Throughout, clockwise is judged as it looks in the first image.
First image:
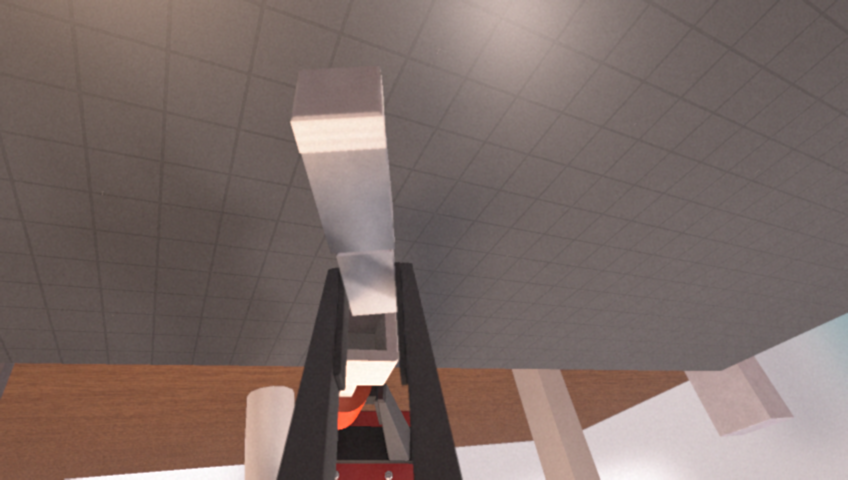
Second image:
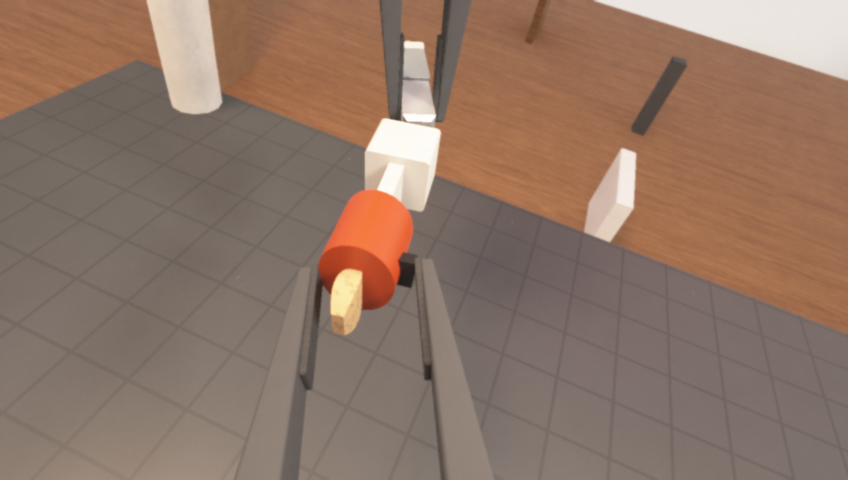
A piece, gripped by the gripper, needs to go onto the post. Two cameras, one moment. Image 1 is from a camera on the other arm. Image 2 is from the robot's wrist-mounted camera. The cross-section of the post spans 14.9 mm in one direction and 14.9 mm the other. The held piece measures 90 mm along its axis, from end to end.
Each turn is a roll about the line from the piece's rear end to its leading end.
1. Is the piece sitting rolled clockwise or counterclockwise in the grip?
Counterclockwise
